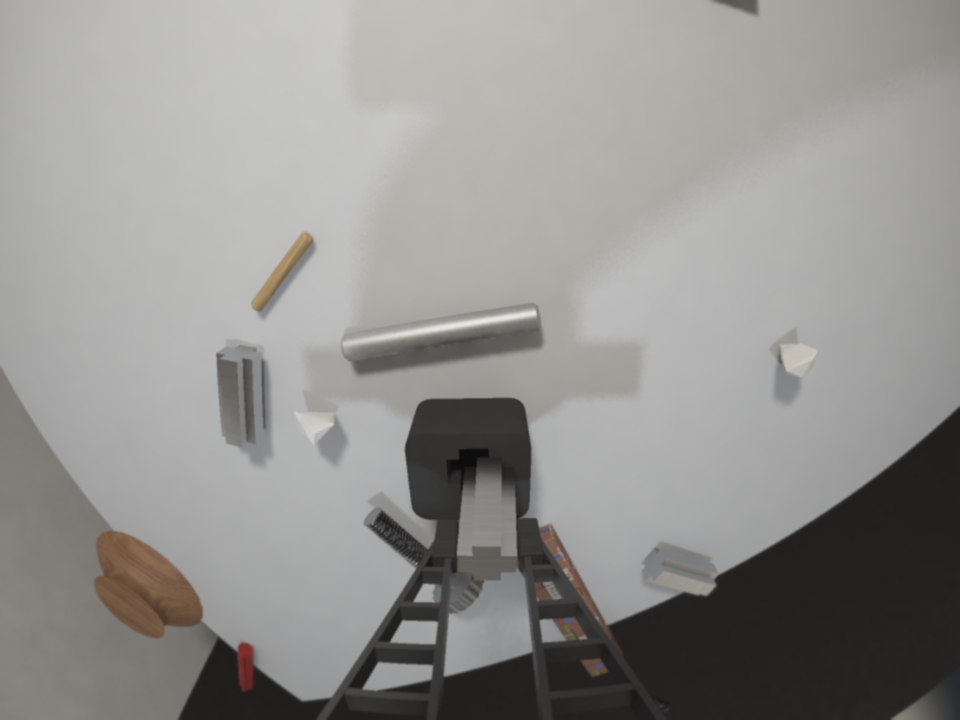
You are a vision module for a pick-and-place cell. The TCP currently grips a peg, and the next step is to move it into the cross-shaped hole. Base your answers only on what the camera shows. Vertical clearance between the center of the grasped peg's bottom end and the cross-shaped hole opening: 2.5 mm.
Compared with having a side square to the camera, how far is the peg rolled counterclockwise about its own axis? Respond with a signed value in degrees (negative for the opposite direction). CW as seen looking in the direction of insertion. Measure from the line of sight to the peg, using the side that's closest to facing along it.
+2.0
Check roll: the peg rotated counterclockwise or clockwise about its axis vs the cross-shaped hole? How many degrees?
0.0 degrees
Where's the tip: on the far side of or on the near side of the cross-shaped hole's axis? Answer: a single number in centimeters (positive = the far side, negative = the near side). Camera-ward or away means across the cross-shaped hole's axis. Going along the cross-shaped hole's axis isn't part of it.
0.00
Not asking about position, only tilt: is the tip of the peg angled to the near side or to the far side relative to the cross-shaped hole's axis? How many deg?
7.9 degrees to the near side
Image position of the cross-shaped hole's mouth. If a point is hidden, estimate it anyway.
(474, 471)
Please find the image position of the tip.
(489, 475)
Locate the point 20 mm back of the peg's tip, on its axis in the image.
(488, 513)
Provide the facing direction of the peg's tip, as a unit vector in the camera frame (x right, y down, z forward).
[0.05, -0.48, 0.87]
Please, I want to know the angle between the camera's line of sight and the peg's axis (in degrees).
42.5
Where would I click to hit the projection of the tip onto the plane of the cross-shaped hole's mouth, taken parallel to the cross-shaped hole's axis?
(489, 472)
